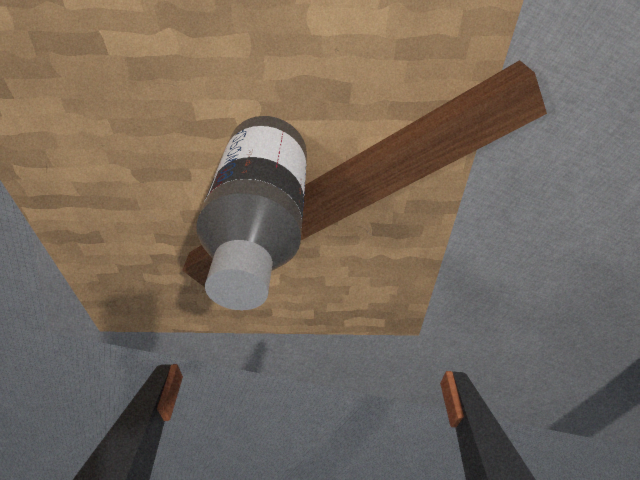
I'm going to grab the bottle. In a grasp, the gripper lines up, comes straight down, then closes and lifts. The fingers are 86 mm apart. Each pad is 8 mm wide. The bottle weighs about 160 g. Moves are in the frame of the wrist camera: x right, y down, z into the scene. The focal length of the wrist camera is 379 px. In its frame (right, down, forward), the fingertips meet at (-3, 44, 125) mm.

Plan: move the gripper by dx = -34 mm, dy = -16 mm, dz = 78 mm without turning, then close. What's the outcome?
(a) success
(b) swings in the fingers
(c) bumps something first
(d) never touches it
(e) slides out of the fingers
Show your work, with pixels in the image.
Open fingertips: (170, 290) and (331, 294)
Their height above the table: 102 mm
Way in: clear.
Between the pads: nothing. They close 8 mm to the side of it.
Answer: d
